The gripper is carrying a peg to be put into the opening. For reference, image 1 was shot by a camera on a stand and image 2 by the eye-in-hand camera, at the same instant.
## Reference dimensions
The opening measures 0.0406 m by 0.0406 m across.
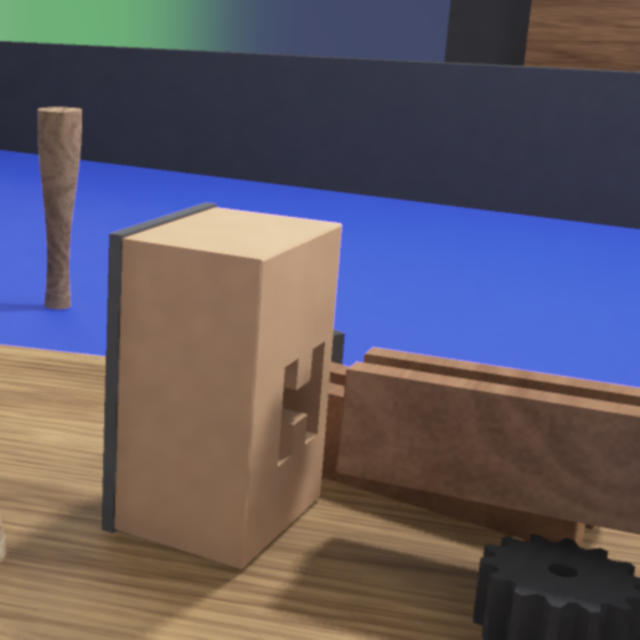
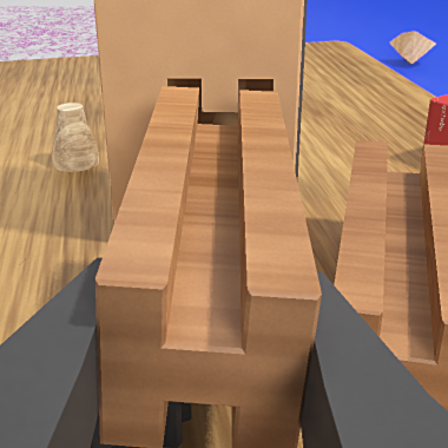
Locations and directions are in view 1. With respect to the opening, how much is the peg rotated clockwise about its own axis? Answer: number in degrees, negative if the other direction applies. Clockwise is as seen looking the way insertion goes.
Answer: 4

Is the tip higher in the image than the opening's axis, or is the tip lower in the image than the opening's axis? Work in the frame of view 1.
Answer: higher

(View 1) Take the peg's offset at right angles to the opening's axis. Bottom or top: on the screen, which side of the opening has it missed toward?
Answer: top

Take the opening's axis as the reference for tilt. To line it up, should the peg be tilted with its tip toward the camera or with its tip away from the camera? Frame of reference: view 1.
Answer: Tilt it 6° with its tip away from the camera.

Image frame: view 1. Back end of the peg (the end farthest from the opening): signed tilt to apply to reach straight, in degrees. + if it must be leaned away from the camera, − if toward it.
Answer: -6°

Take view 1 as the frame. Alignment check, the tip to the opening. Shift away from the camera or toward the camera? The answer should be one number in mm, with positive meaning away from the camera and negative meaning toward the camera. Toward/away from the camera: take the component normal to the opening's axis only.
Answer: -0.4

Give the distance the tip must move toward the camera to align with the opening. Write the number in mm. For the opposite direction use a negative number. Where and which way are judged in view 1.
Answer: 0.4

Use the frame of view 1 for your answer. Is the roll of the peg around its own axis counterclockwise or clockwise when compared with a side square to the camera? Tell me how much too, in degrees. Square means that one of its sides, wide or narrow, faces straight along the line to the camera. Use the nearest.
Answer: counterclockwise, 17 deg
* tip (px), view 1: [353, 407]
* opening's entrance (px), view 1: [302, 402]
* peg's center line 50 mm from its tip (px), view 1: [490, 431]
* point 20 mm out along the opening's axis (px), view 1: [350, 413]
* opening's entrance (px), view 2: [219, 129]
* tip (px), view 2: [216, 142]
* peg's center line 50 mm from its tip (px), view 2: [212, 200]
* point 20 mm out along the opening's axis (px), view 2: [213, 147]
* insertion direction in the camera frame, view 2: [0.19, -0.46, 0.87]
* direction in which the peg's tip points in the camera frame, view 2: [0.09, -0.46, 0.88]
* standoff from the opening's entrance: 20.5 mm
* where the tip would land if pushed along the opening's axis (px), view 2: [222, 124]
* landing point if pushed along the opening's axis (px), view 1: [303, 396]

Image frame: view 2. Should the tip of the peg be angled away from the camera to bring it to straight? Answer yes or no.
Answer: no

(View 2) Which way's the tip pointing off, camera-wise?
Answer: Away from the camera.
